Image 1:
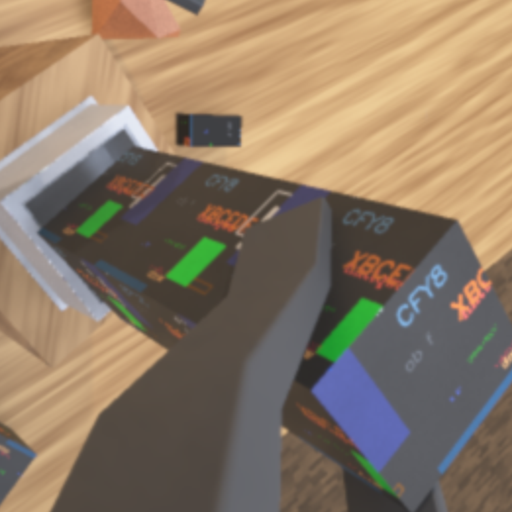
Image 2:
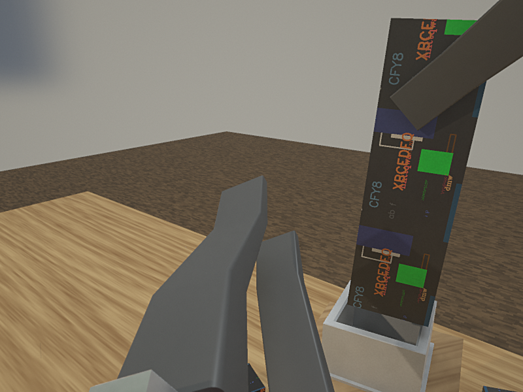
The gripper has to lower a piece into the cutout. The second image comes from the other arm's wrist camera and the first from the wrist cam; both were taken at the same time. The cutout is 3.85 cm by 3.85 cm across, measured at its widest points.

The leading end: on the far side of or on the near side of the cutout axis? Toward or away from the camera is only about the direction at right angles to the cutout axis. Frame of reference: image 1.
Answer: far side
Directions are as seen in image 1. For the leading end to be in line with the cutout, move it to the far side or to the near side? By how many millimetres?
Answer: 2 mm to the near side
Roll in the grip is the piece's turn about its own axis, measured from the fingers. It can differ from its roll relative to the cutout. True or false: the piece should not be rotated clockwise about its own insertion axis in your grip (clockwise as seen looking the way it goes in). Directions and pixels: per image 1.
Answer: False
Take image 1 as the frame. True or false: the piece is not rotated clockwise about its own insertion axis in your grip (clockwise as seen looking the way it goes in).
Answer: True
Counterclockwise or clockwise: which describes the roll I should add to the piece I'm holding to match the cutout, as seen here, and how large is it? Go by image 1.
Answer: Clockwise, 5°.
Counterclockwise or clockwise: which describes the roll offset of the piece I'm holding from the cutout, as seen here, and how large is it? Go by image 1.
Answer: Counterclockwise, 5°.
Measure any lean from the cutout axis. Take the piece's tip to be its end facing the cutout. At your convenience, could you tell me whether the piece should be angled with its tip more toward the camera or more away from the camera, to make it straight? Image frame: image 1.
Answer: Toward
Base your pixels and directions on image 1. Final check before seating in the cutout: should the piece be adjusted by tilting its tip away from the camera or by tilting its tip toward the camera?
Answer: It should be adjusted by tilting its tip 2° toward the camera.
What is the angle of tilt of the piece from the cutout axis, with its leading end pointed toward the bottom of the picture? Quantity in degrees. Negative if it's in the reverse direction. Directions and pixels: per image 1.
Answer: -3
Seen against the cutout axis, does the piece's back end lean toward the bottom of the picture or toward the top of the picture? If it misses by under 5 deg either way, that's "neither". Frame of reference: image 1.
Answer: neither
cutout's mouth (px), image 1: (113, 214)
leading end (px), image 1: (126, 233)
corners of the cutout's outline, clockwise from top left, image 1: (25, 204), (125, 128), (189, 223), (101, 300)
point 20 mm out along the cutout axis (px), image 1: (143, 223)
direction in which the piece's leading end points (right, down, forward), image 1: [-0.62, -0.21, 0.76]
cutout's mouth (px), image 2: (382, 311)
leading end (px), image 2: (390, 295)
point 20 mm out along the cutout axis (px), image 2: (386, 277)
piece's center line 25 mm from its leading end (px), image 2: (398, 253)
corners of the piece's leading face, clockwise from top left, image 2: (360, 270), (430, 287), (428, 327), (346, 304)
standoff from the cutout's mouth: 8 mm
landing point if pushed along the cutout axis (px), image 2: (388, 308)
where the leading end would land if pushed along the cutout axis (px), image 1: (115, 230)
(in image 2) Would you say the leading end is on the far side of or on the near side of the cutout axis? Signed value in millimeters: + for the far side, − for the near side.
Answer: +4
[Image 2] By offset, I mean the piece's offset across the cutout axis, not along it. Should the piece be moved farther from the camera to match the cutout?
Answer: No
